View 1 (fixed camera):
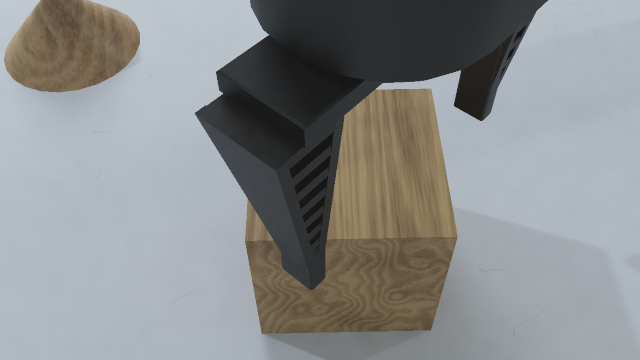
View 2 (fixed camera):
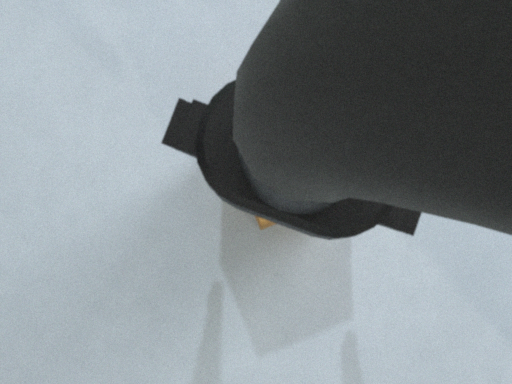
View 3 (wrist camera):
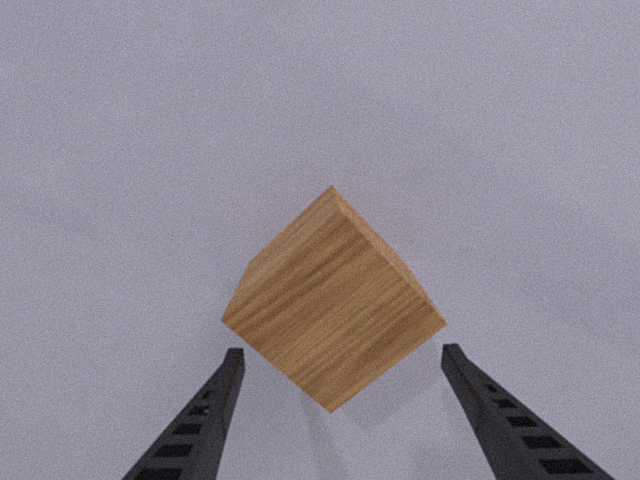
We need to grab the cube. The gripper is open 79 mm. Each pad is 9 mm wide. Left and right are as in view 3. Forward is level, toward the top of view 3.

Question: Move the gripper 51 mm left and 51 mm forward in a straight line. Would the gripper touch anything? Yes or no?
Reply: Yes
